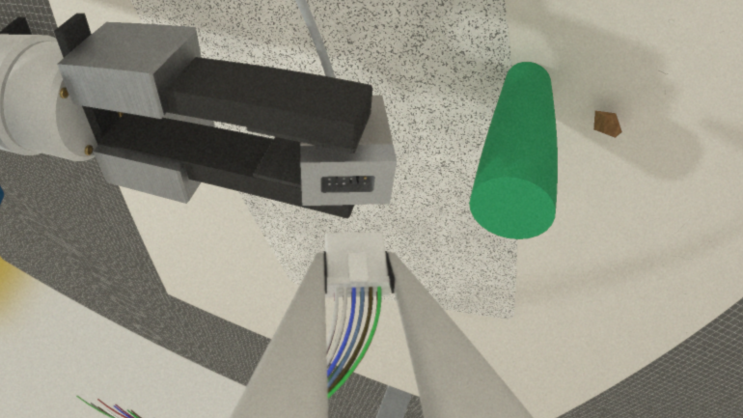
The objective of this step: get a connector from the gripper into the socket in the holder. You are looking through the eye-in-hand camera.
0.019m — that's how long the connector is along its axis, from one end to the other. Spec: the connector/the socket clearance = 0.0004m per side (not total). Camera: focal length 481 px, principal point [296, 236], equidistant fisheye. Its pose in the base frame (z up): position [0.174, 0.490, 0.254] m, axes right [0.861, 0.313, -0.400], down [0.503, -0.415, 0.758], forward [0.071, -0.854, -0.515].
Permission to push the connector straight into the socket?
Yes. It's lined up and straight, so slide it straight in.
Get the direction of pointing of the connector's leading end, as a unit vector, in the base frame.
[-0.36, -0.19, -0.92]
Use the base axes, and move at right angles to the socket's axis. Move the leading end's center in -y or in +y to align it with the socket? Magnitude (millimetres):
0 mm
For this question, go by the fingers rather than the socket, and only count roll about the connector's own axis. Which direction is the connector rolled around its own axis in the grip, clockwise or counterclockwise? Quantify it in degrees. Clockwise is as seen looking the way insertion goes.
0 degrees
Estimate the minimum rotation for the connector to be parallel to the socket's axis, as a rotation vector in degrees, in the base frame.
[0, 0, 0]
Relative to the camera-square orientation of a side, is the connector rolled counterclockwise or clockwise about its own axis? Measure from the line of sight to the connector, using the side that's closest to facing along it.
Clockwise
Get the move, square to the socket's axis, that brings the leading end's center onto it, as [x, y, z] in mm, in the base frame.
[0.0, -0.2, 0.1]
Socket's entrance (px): [347, 184]
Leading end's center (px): [353, 239]
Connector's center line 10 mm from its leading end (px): [355, 265]
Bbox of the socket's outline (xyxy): [320, 175, 375, 192]
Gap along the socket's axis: 24 mm
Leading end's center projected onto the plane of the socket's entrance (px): [348, 183]
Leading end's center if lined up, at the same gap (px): [353, 239]
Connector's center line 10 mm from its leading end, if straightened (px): [355, 265]
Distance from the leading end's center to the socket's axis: 0 mm
